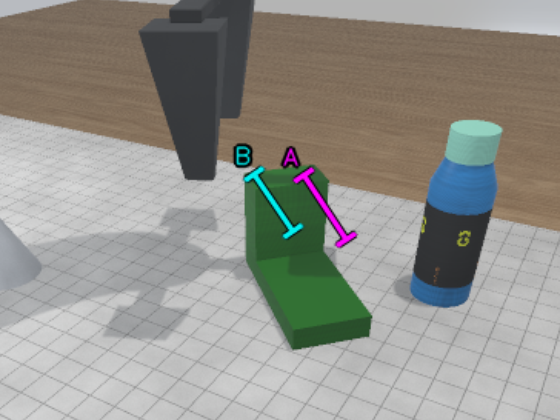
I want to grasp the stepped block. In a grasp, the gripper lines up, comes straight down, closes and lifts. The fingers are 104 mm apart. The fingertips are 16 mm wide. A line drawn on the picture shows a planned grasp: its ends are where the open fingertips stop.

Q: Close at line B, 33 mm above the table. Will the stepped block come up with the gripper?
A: No.
